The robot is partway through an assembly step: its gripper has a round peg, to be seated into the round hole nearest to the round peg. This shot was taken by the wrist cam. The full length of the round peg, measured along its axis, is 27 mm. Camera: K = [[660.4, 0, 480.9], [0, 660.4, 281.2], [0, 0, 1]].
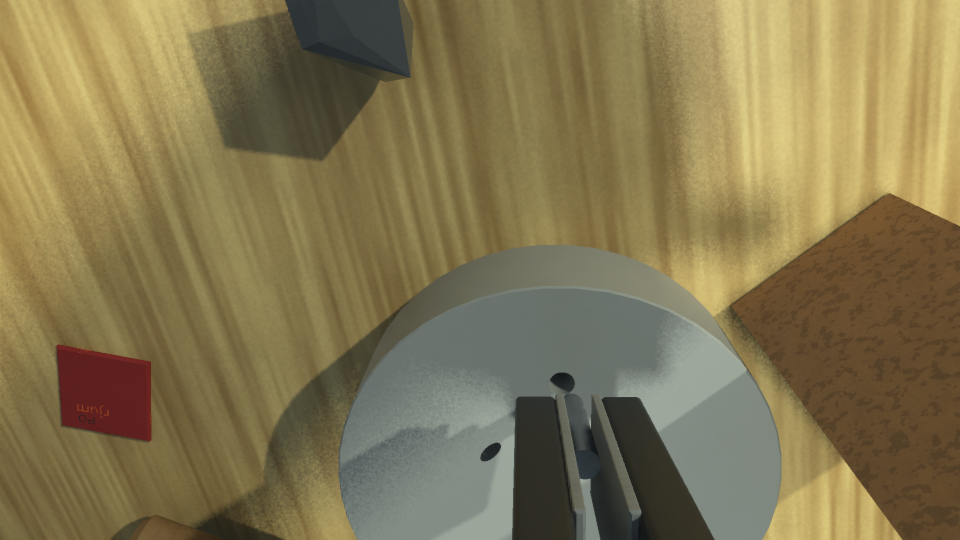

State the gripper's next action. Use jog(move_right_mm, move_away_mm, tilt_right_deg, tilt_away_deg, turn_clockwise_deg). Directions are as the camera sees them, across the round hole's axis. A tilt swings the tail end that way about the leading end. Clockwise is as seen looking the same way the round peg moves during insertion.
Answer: jog(-1.3, -0.4, -2, 13, 0)

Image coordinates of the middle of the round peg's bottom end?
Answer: (571, 405)

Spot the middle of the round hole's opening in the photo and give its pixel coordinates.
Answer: (561, 383)

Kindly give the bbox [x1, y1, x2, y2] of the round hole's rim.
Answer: [549, 372, 574, 394]

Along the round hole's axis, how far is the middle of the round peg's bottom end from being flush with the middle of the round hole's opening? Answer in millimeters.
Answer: 7.6 mm

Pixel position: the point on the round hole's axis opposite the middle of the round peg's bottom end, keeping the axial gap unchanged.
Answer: (564, 403)

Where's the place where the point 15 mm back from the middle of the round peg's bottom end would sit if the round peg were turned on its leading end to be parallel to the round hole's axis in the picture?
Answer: (577, 452)

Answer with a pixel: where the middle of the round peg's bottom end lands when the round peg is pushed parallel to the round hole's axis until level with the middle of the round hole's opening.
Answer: (568, 384)
